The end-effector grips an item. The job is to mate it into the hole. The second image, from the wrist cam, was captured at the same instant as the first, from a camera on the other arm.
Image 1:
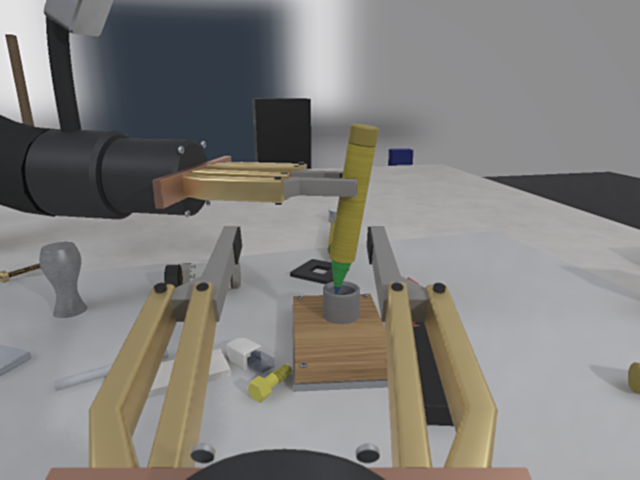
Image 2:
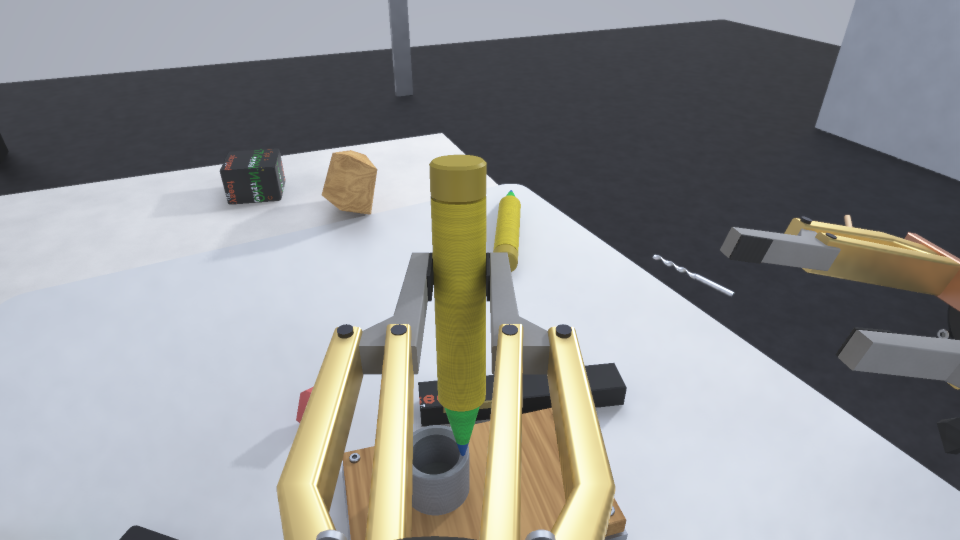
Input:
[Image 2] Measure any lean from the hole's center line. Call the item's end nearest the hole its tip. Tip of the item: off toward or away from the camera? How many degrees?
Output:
Toward, 9°

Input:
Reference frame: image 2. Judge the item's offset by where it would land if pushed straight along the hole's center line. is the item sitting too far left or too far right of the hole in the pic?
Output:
too far right

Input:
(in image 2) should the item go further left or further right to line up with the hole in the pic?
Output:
further left

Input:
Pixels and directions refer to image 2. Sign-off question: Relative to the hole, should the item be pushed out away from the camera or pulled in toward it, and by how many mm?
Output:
Out away from the camera, 3.1 mm
